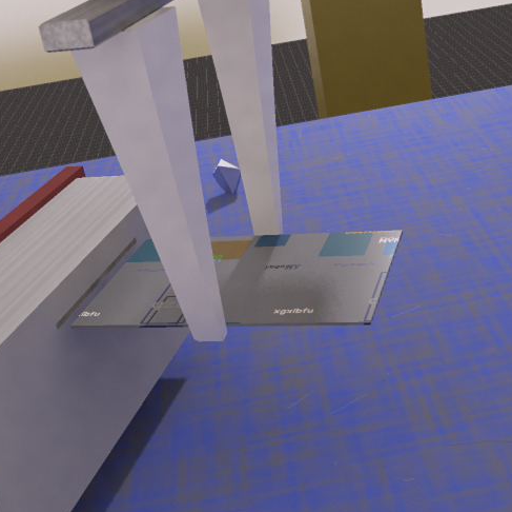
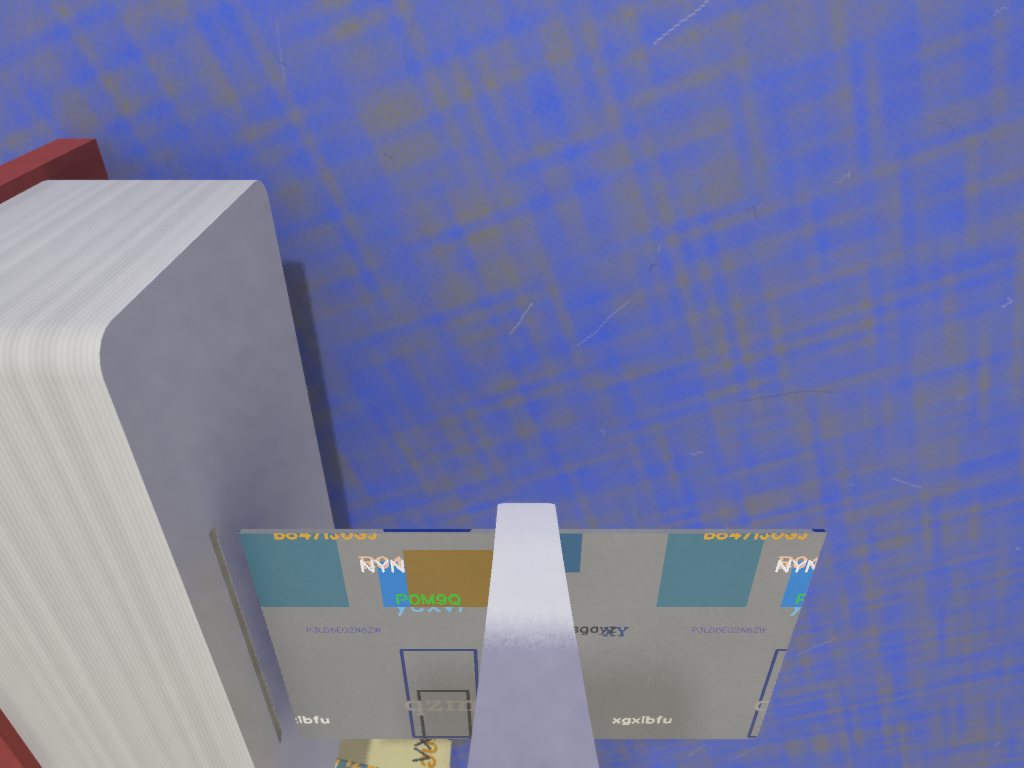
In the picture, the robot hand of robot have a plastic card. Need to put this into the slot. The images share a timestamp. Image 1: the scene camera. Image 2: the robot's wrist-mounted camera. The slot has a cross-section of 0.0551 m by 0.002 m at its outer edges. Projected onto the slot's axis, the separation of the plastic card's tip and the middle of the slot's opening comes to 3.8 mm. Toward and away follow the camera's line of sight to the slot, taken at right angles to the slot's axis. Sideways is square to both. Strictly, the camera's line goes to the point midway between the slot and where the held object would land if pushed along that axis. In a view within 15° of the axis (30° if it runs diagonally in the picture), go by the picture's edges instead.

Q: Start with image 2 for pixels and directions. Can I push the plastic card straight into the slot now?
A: Yes. It's lined up and straight, so guide it straight in.
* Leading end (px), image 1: (111, 280)
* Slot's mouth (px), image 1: (99, 279)
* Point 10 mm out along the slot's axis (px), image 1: (129, 279)
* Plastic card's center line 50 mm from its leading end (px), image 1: (267, 276)
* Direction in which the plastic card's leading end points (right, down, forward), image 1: [-0.97, 0.05, 0.25]
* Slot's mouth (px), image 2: (250, 648)
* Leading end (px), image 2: (274, 646)
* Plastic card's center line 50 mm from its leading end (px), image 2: (572, 646)
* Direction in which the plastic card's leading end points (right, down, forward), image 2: [-1.00, 0.00, 0.00]
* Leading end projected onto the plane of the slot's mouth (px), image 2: (251, 646)
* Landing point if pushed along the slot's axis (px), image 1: (99, 280)
